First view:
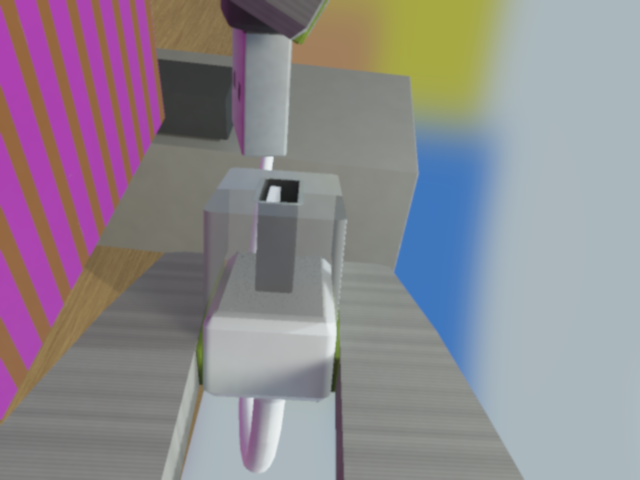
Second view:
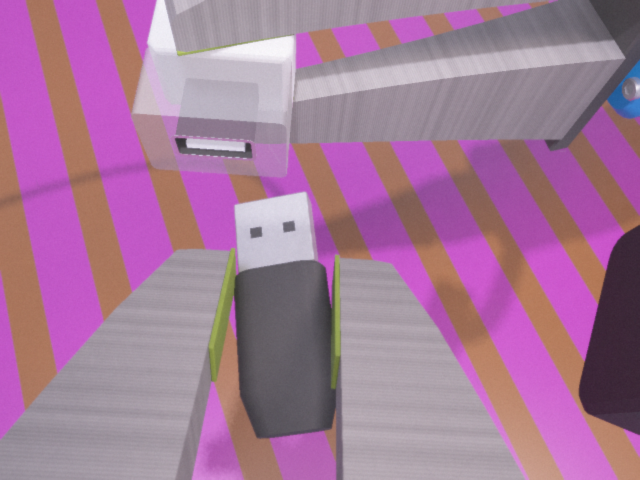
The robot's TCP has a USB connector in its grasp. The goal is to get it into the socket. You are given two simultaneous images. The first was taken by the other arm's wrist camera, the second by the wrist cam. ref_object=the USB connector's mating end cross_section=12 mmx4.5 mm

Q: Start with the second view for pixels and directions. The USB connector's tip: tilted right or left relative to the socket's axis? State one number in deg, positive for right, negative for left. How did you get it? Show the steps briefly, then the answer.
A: Tip at [273, 203]
30 mm back along its center line: [290, 390]
If it were straight, that would be at [255, 391]
The difference has a component of 34.0 px right
At about 7.03 px/mm, that's 34.0 / 7.03 = 4.8 mm
Its rear end leans asin(4.8 / 30) = 9° that way, so its tip points left
Final answer: -9
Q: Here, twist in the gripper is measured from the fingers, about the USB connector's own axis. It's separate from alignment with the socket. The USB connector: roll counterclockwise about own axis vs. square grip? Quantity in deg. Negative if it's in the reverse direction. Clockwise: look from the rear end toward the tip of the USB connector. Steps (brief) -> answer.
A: Across its tip, its midline runs from [237, 210] to [308, 196]
Square in the fingers, that would run from [236, 206] to [309, 200]
So it's rolled about 13° counterclockwise
Final answer: 13
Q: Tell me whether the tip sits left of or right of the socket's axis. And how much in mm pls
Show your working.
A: Tip at [273, 203], socket at [214, 148]
Gap along the axis ≈ 8.3 mm
Pushed straight in, it lands at [277, 160]
Its miss has a component of 63.6 px right
Scale that way ≈ 6.04 px/mm
Offset = 63.6 / 6.04 = 10.5 mm
Final answer: 10.5 mm right
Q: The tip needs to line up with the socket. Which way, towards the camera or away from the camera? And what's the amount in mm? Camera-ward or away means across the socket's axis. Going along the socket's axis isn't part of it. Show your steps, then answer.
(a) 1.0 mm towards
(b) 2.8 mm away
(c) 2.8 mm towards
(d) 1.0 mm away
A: The second view: tip at [273, 203], socket at [214, 148]
The first view: tip at [257, 138], socket at [280, 190]
Let g be the gap along the axis, d the offset away from the second view's camera, and s the offset to the right in the second view
s ≈ 10.5 mm
In the second view it looks 7.2 mm out along the axis: 0.85 g + 0.53 d - 0.03 s = 7.2
In the first view it looks -2.8 mm across the axis (right is positive): -0.98 d - 0.17 s = -2.8
Solving: g = 8.2 mm, d = 1.0 mm
Final answer: a
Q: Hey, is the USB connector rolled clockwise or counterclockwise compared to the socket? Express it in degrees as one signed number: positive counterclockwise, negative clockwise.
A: 13
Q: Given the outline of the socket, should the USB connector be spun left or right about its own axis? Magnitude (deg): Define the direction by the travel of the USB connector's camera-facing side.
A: 13 degrees right
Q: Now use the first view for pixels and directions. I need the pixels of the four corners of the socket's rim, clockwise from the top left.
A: [265, 178], [299, 180], [297, 203], [257, 201]
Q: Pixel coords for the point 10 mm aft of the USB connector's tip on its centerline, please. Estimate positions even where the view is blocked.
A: [259, 42]
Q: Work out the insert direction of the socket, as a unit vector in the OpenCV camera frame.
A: [-0.07, 0.94, 0.33]
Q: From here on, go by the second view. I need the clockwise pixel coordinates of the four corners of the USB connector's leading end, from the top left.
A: [233, 204], [306, 190], [311, 203], [241, 215]
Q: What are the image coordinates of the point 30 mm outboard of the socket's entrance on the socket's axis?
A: [188, 325]
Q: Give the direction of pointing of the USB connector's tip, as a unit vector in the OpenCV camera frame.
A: [-0.12, -0.91, 0.40]
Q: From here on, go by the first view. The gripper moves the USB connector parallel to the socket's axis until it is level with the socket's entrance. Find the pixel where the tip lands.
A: [254, 210]
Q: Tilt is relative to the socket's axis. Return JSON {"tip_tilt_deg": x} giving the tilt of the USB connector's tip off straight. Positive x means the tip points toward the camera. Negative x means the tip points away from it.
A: {"tip_tilt_deg": -9}
